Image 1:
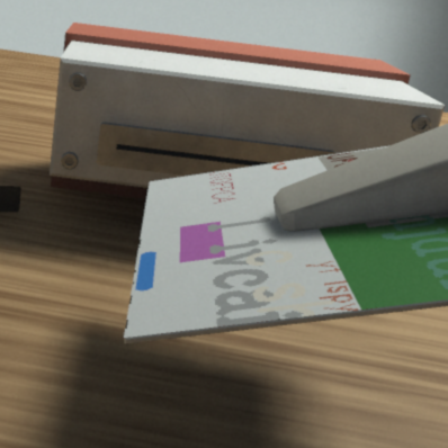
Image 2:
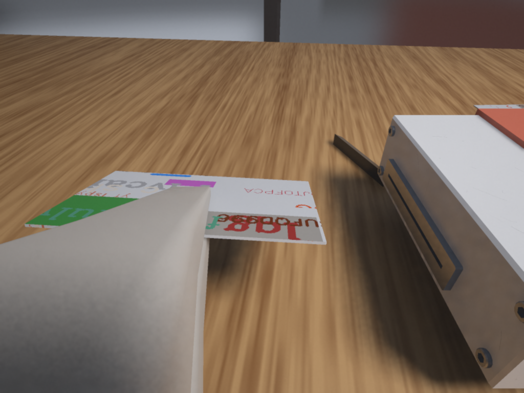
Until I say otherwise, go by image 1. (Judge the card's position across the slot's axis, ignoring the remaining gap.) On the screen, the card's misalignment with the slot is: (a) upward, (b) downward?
(a) upward
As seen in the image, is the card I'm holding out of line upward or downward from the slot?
upward
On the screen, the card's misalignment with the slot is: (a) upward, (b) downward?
(a) upward
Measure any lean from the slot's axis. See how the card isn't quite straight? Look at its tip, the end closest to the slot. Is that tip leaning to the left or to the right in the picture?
Right
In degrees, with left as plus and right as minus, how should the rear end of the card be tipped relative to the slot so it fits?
-3°
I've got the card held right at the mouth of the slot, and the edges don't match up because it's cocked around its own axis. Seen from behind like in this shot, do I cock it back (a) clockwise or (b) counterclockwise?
a
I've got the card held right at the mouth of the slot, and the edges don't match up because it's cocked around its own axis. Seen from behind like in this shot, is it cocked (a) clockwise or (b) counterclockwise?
b
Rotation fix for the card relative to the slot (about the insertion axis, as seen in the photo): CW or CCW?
CW
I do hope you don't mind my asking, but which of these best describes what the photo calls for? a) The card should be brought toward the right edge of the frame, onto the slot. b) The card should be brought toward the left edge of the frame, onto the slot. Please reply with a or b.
b
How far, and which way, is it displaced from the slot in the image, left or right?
8 mm right
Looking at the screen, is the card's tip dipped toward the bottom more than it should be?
Yes
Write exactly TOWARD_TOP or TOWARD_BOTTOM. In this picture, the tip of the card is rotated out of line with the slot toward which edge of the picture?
TOWARD_BOTTOM
